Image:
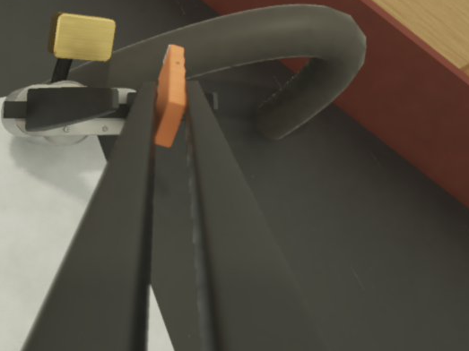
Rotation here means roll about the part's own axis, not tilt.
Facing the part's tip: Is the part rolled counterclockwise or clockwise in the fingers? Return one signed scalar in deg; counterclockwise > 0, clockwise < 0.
19

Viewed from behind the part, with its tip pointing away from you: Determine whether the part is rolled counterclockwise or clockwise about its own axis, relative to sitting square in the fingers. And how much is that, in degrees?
clockwise, 19°
